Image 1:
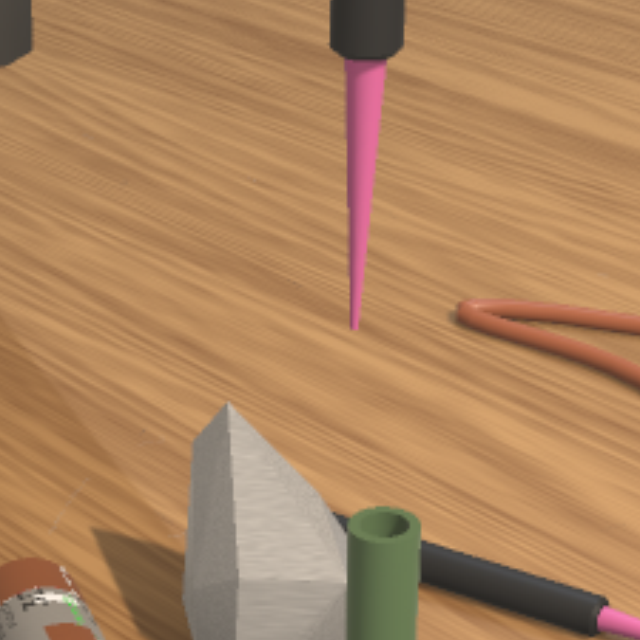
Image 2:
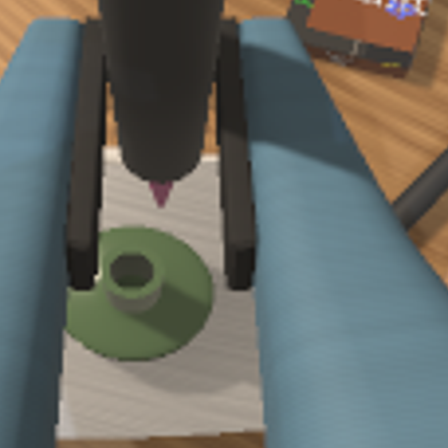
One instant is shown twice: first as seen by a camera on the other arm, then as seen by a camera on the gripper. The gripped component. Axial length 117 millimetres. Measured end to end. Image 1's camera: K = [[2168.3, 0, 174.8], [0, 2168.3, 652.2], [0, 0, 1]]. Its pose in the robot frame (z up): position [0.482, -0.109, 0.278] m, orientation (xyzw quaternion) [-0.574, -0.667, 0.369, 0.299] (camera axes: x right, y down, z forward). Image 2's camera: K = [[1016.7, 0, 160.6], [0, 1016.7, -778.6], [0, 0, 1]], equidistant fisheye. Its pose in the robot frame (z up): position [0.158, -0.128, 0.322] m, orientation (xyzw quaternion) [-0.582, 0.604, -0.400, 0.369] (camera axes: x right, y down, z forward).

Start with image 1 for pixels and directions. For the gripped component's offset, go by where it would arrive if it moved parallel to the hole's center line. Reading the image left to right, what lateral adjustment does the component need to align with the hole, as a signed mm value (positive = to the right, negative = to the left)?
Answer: +5 mm
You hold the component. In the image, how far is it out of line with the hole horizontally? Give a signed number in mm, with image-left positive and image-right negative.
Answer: +5 mm
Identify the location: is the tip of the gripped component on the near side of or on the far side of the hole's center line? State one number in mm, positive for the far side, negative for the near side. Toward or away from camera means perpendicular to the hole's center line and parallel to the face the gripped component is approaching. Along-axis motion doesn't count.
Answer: -7
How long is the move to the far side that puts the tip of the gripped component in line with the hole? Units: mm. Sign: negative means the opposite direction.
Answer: 7
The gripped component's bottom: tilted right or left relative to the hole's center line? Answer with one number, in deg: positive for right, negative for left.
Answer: -1
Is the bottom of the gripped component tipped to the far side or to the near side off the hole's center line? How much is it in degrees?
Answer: 0°
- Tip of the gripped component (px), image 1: (354, 328)
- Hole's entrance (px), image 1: (384, 524)
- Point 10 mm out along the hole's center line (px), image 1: (386, 468)
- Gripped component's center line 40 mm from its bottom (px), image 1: (365, 60)
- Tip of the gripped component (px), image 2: (161, 204)
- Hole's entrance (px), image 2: (131, 271)
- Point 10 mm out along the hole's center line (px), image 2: (131, 265)
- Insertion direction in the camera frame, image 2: [-0.02, 0.91, 0.41]
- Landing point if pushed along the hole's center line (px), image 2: (157, 236)
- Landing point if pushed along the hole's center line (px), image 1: (349, 546)
